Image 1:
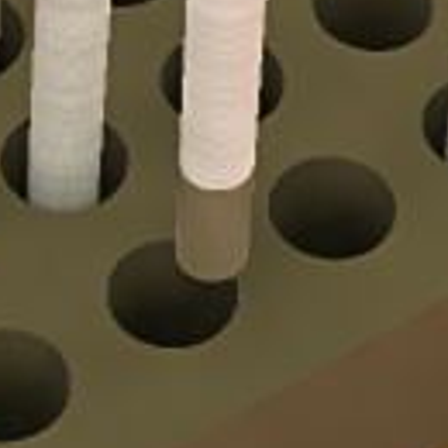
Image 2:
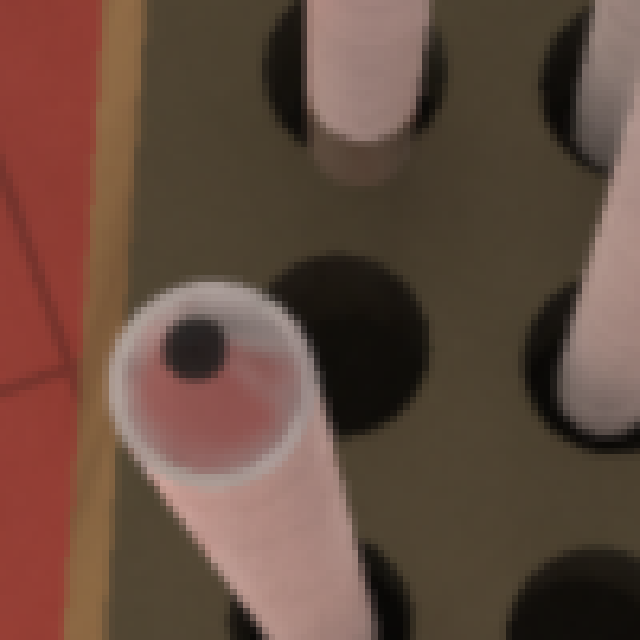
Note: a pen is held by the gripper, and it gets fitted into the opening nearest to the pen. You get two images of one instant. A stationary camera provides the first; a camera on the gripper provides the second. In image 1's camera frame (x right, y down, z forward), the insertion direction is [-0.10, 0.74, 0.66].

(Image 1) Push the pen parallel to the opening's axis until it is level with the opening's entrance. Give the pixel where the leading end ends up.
(210, 266)
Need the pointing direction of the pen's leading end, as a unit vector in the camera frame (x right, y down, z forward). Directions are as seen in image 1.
[-0.08, 0.76, 0.65]
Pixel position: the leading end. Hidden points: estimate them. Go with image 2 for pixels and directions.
(360, 138)
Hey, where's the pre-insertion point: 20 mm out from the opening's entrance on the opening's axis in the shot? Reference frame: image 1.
(183, 166)
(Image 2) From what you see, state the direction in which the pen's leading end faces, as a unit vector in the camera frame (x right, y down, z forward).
[-0.05, 0.02, 1.00]
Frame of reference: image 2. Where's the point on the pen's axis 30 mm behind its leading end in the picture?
(367, 25)
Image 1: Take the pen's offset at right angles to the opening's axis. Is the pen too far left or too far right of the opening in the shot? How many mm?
Right, 3.5 mm
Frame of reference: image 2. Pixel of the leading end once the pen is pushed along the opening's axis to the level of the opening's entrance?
(360, 142)
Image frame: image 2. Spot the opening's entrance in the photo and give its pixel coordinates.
(355, 70)
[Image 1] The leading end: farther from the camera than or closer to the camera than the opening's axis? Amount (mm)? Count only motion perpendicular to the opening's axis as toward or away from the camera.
farther, 3.7 mm
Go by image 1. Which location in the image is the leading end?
(211, 258)
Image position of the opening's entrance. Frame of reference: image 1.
(172, 293)
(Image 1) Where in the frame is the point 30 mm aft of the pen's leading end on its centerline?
(222, 57)
